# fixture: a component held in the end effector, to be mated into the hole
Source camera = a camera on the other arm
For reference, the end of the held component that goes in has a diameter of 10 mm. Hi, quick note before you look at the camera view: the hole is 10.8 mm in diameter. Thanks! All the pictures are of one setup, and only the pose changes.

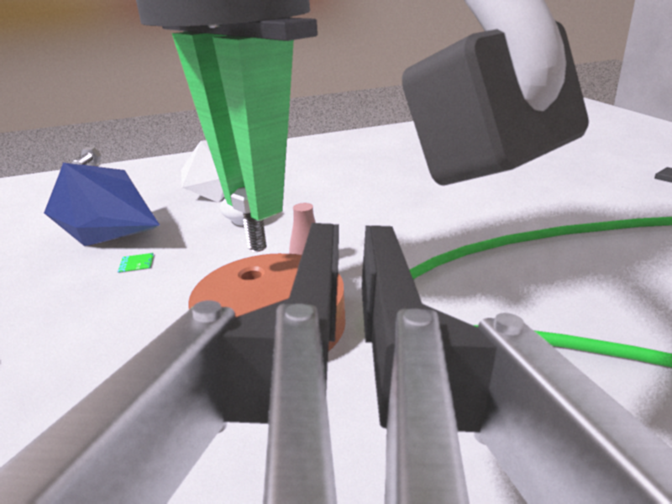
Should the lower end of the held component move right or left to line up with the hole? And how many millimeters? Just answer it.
left, 5 mm
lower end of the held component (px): x=257, y=248

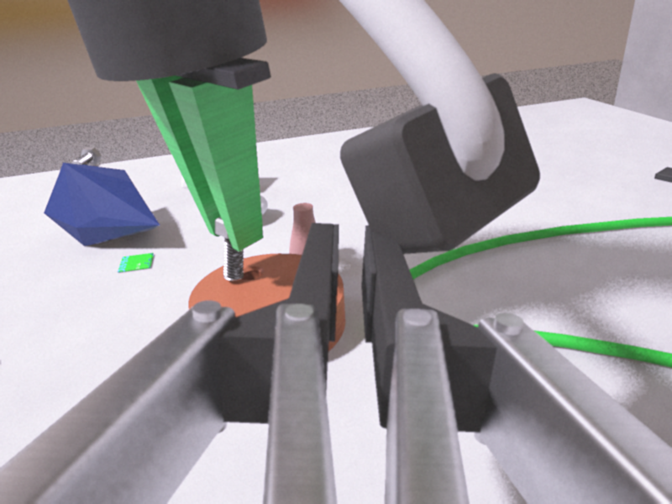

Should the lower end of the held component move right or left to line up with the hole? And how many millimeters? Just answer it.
right, 9 mm
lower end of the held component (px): x=233, y=277

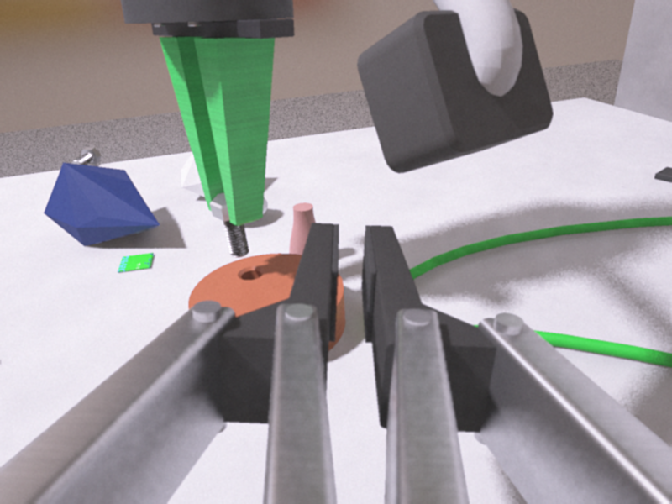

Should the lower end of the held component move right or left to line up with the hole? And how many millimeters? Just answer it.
right, 4 mm
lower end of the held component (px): x=239, y=252

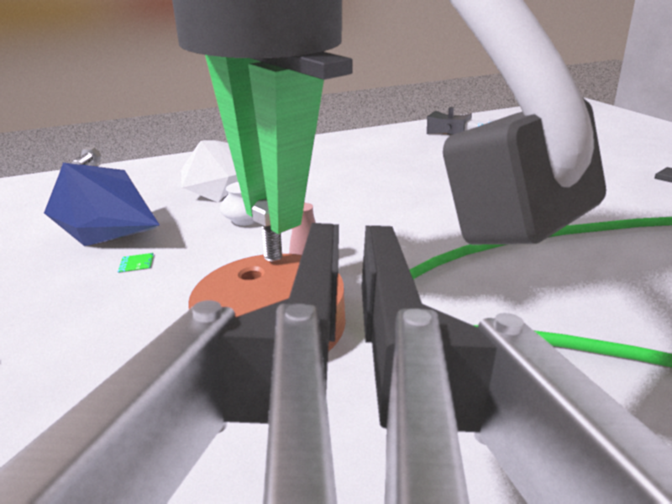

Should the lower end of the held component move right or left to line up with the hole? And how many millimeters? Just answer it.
left, 13 mm
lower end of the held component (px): x=273, y=256

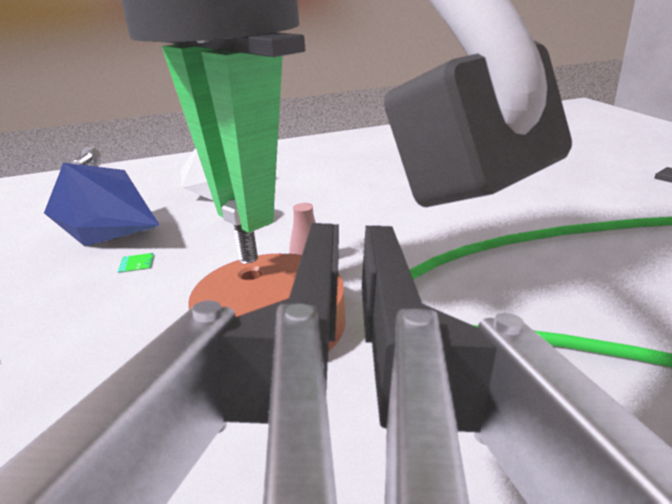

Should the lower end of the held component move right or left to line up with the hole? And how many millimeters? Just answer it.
0 mm
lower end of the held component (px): x=248, y=259

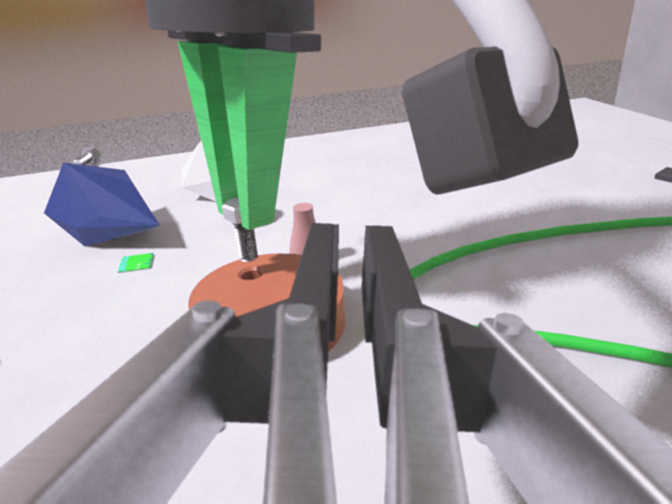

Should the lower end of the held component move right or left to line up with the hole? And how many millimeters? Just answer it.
0 mm
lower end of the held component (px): x=248, y=257

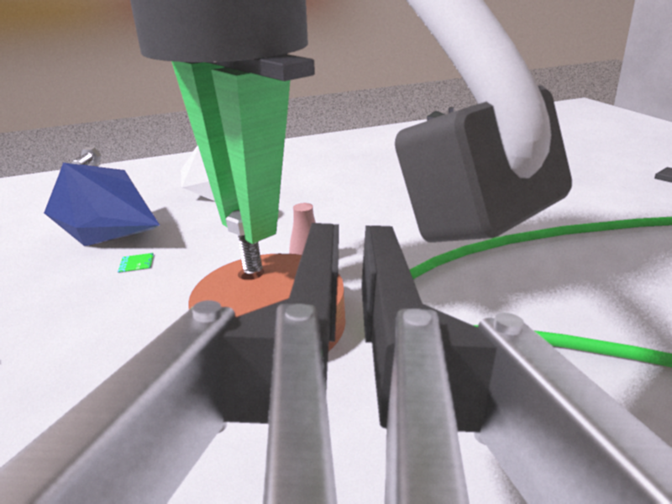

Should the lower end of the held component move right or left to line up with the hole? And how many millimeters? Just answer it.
left, 1 mm
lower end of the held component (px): x=253, y=269

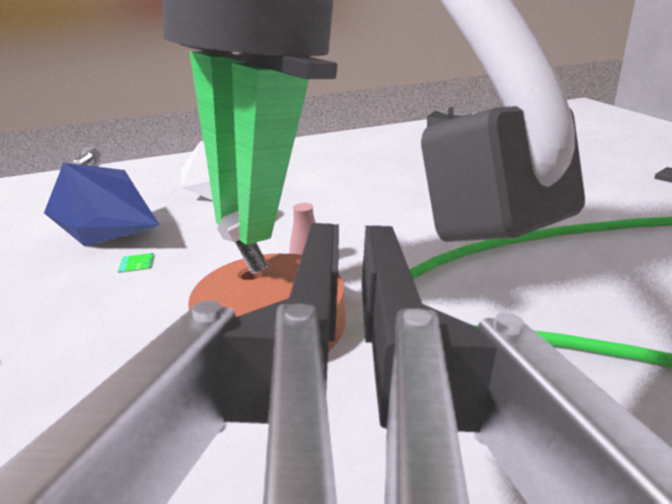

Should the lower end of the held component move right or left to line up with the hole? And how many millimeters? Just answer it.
left, 5 mm
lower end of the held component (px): x=259, y=267
